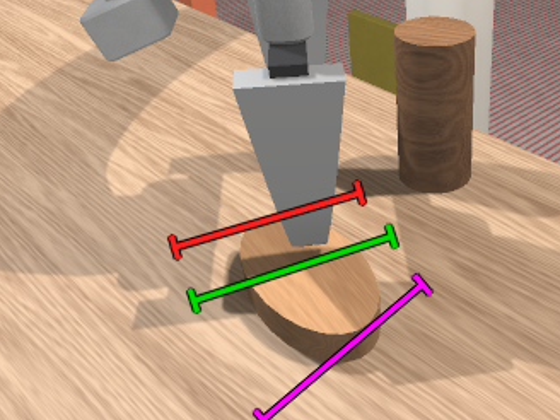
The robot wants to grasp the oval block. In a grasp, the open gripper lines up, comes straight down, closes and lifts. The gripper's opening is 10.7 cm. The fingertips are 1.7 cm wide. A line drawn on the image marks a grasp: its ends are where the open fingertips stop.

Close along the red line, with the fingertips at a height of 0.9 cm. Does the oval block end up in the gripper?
No
